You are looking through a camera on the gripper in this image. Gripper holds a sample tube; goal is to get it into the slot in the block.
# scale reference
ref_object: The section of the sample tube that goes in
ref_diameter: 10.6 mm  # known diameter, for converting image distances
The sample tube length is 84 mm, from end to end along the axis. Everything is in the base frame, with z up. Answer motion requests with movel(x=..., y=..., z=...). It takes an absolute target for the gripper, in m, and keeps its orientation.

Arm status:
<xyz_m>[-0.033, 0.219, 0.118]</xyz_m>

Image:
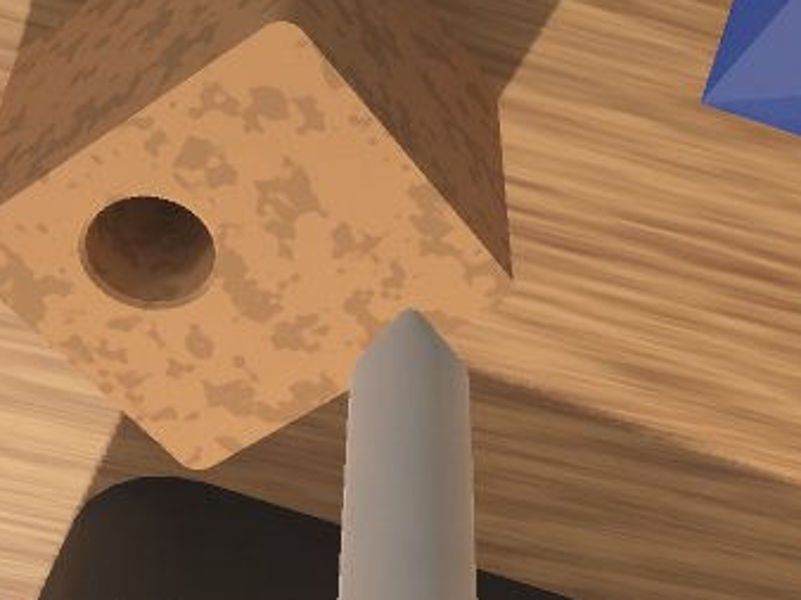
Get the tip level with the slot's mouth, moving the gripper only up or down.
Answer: movel(x=-0.033, y=0.219, z=0.095)
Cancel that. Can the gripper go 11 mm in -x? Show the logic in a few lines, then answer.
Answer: Now at [-0.033, 0.219, 0.118]
Move by [-0.011, 0.000, 0.000]
x: -0.033 - 0.011 = -0.044
y: 0.219 + 0.000 = 0.219
z: 0.118 + 0.000 = 0.118
So: movel(x=-0.044, y=0.219, z=0.118)
